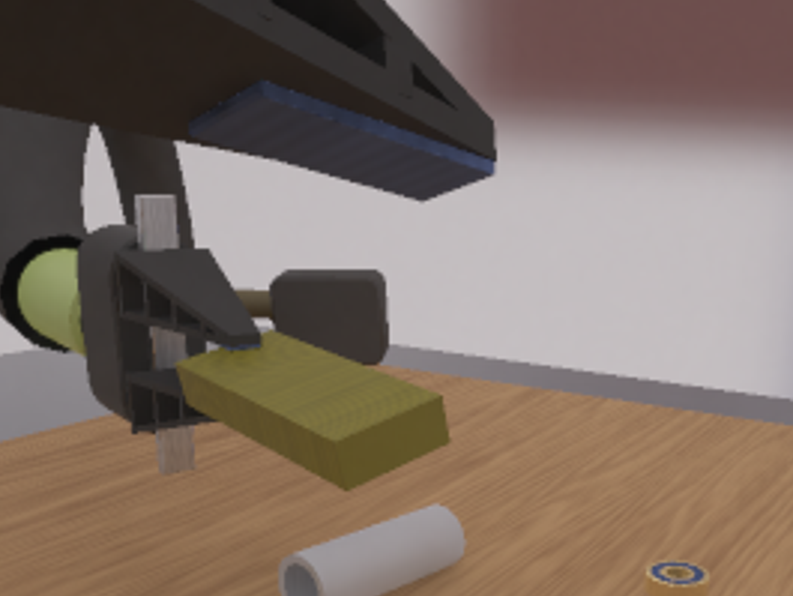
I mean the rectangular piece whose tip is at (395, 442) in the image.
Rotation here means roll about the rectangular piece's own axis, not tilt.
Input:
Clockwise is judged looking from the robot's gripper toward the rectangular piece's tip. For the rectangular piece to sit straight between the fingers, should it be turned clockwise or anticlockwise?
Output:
Anticlockwise

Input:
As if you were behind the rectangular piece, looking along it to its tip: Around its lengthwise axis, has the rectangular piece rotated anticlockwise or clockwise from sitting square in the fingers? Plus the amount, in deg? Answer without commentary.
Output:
Clockwise, 13.1 degrees

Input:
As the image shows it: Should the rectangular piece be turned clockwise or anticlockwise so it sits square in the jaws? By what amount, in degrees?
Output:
Clockwise, 13.1 degrees

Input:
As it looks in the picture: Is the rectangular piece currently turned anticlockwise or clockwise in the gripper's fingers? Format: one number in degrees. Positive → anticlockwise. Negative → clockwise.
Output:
13.1
